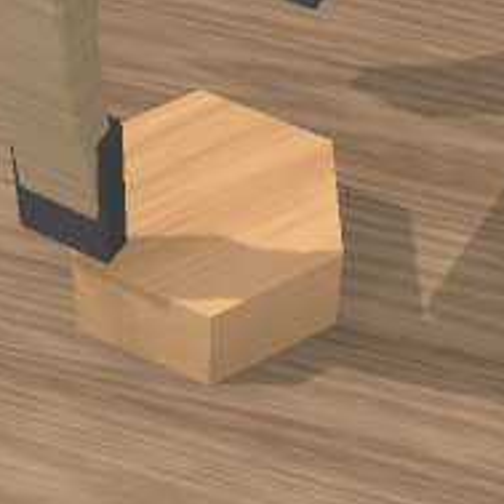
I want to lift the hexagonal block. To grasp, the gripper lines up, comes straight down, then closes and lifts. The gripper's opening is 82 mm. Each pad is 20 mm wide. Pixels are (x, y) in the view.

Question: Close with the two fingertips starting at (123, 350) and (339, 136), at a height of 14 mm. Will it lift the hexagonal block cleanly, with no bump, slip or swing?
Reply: Yes.
